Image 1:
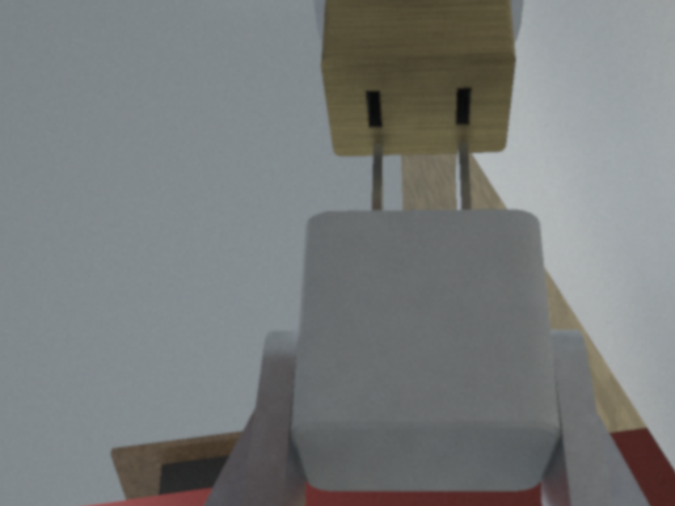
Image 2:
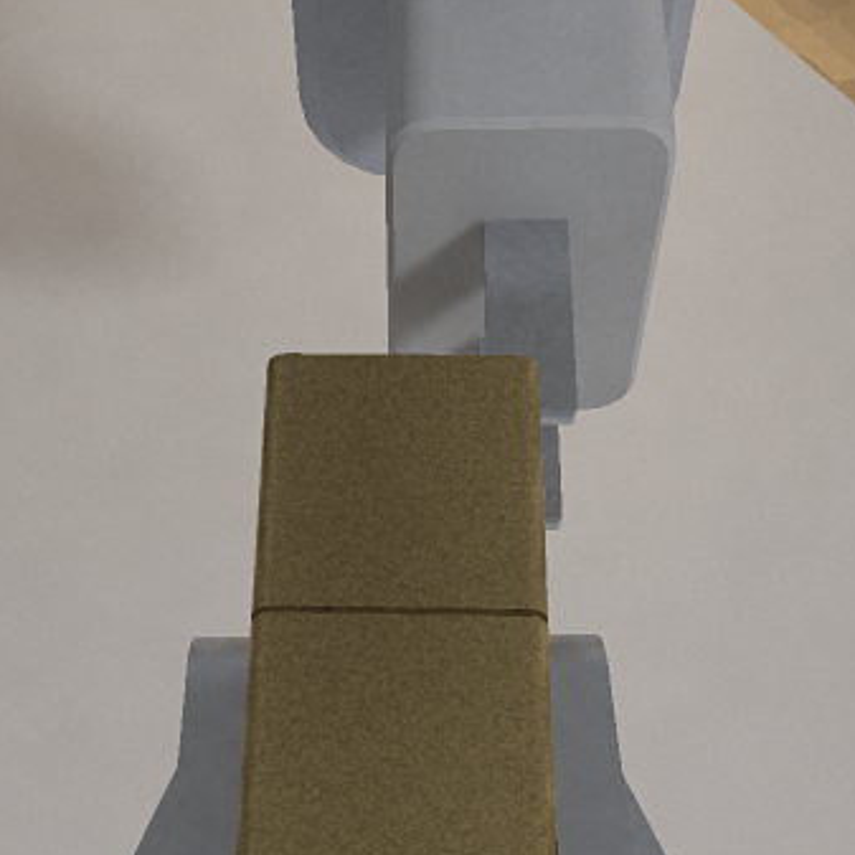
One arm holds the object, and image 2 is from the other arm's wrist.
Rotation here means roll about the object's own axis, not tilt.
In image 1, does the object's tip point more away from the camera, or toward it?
away
